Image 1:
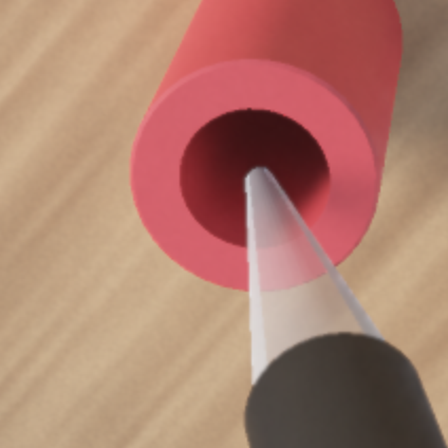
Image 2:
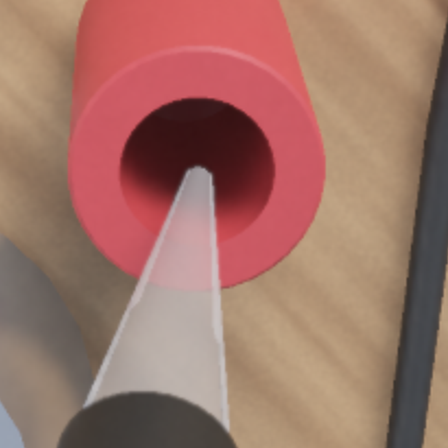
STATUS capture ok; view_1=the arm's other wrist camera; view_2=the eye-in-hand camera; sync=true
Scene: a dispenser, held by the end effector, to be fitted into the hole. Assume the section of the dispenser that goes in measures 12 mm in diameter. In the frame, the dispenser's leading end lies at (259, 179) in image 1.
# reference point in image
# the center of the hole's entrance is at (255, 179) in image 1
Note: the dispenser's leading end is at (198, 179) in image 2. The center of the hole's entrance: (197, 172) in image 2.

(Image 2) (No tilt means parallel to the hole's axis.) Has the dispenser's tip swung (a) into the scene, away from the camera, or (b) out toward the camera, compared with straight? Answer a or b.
b

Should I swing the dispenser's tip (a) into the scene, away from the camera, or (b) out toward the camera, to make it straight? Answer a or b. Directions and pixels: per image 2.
a
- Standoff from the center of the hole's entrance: 0.5 mm

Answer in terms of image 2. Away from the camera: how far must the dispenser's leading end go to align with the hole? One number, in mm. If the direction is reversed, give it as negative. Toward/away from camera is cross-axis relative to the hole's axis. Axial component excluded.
-0.5
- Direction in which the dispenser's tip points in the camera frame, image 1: [-0.30, -0.41, 0.86]
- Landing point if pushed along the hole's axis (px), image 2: (198, 177)
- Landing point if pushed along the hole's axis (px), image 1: (260, 177)
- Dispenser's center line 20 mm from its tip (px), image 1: (292, 280)

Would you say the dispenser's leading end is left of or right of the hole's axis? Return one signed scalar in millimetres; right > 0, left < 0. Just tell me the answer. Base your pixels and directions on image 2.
0.0
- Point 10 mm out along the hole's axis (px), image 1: (242, 218)

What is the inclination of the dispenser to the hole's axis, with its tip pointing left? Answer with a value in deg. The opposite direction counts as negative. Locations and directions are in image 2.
-8
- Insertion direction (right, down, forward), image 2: [-0.07, -0.34, 0.94]
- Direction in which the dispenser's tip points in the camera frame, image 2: [0.06, -0.54, 0.84]
